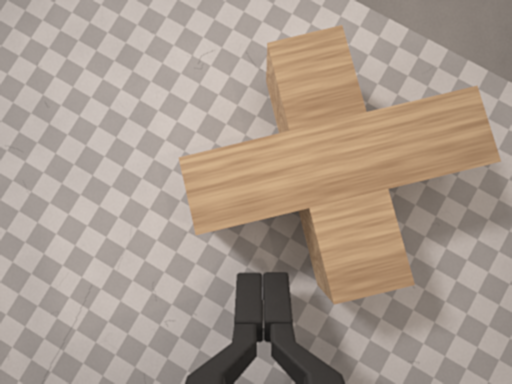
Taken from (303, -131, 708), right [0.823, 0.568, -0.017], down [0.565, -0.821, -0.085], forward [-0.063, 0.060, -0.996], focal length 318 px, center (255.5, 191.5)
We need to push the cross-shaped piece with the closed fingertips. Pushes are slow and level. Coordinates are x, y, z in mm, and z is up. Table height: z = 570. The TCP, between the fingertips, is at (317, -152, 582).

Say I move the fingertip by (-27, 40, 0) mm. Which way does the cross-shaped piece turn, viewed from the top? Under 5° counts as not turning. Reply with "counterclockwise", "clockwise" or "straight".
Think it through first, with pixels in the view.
The push goes from (262, 283) to (264, 160).
In the view, it goes mostly up.
The center of mass is at (328, 167).
The push's line passes left of the center of mass.
Pushing up, left of the center of mass, turns it clockwise.
Answer: clockwise

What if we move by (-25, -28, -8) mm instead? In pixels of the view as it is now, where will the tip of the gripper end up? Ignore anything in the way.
(174, 300)

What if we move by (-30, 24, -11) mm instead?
(237, 192)

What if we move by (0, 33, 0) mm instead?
(310, 213)

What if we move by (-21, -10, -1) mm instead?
(205, 273)
